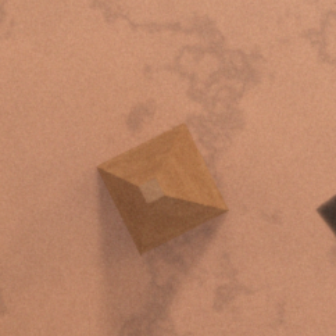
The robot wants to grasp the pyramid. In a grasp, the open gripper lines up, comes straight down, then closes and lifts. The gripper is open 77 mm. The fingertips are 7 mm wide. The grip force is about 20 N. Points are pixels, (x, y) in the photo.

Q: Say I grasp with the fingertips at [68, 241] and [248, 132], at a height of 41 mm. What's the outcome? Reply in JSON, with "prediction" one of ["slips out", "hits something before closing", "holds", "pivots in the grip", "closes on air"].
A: {"prediction": "holds"}
